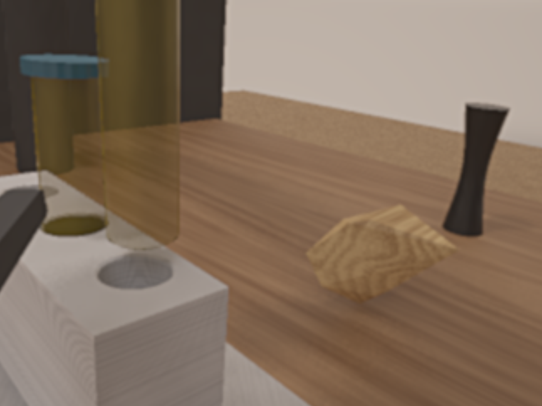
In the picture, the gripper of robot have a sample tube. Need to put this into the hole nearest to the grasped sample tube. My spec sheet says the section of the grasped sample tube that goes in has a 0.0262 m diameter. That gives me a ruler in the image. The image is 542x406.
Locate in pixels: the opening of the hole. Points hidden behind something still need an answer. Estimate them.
(135, 270)
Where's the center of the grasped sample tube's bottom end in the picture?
(143, 236)
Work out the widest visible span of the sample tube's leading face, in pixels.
65
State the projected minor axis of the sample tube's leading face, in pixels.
25
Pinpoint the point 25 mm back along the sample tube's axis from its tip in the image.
(141, 171)
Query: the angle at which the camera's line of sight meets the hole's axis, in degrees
63.1
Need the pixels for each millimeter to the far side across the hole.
1.3
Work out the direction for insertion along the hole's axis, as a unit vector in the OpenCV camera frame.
[-0.06, 0.95, 0.32]
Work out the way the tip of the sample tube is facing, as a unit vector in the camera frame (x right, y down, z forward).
[-0.05, 0.95, 0.32]
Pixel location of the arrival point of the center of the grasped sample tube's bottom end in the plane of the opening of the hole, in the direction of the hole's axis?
(143, 261)
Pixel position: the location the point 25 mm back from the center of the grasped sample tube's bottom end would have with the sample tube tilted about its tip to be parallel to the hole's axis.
(142, 171)
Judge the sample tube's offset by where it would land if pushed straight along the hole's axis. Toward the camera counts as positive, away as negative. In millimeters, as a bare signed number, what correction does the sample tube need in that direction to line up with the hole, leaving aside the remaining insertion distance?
6.7
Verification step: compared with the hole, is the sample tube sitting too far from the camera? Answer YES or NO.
YES
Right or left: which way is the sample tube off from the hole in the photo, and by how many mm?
Right, 2.9 mm
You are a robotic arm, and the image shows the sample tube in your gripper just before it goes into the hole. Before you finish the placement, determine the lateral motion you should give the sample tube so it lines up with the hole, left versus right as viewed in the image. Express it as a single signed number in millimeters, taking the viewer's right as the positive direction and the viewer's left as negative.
-2.9 mm
